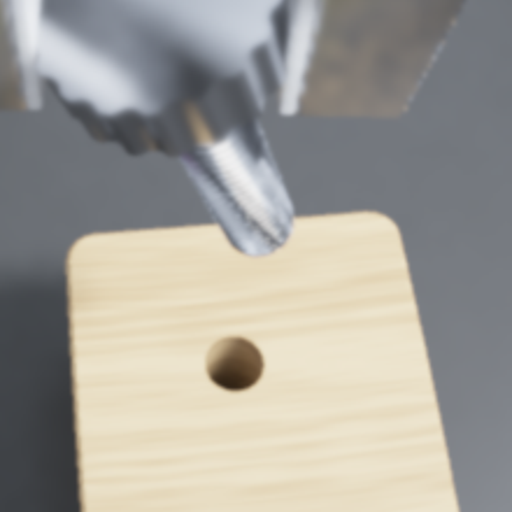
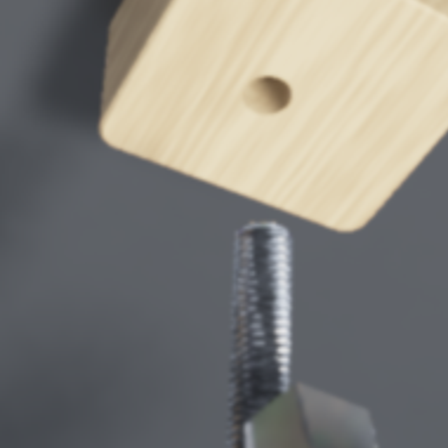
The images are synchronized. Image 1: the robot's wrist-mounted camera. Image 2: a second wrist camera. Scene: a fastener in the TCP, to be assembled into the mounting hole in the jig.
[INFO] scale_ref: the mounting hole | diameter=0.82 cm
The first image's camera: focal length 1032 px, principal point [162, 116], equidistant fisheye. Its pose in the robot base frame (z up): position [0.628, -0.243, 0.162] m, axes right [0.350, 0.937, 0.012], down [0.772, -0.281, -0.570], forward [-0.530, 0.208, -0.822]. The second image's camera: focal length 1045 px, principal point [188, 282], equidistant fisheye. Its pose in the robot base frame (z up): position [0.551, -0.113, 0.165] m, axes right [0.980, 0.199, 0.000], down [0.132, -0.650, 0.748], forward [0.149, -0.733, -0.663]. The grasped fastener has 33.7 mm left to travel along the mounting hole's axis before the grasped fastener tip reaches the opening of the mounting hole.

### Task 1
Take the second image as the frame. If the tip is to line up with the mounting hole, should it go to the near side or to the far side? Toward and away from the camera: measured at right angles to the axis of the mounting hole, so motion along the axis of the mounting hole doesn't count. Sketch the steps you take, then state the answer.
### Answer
The second image: tip at [263, 234], mounting hole at [267, 95]
The first image: tip at [259, 224], mounting hole at [234, 363]
Let g be the gap along the axis, d the offset away from the second image's camera, and s the offset to the right in the second image
s ≈ -2.2 mm
In the second image it looks 19.2 mm out along the axis: 0.62 g + 0.78 d + 0.01 s = 19.2
In the first image it looks 15.2 mm out along the axis: 0.37 g - 0.72 d - 0.59 s = 15.2
Solving: g = 33.6 mm, d = -2.1 mm
Answer: Far side
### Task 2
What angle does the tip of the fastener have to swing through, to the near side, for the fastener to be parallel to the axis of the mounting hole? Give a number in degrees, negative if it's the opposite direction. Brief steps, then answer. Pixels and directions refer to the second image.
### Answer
Tip at [263, 234]
20 mm back along its center line: [259, 369]
If it were straight, that would be at [271, 347]
The difference has a component of 25.8 px to the far side
At about 4.69 px/mm, that's 25.8 / 4.69 = 5.5 mm
Its tail end leans asin(5.5 / 20) = 16° that way, so its tip points to the near side
Answer: -16
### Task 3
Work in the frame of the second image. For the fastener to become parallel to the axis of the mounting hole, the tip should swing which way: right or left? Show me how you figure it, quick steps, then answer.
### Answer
Tip at [263, 234]
20 mm back along its center line: [259, 369]
If it were straight, that would be at [271, 347]
The difference has a component of 13.7 px left
At about 7.74 px/mm, that's 13.7 / 7.74 = 1.8 mm
Its tail end leans asin(1.8 / 20) = 5° that way, so its tip points right
Answer: Left
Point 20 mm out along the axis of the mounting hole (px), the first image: [247, 303]
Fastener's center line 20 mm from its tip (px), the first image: [220, 143]
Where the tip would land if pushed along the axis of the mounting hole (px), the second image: [253, 86]
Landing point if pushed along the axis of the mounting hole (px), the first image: [236, 342]
